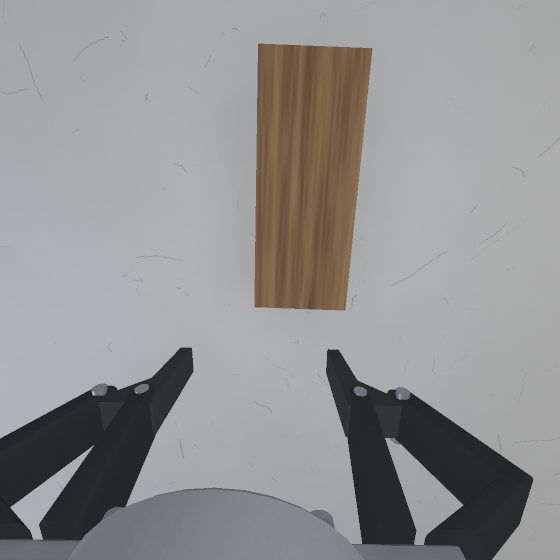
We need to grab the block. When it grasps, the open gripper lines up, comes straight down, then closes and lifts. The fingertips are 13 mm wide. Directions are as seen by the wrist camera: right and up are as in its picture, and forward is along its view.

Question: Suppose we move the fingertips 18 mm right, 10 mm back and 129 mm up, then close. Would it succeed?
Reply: Yes
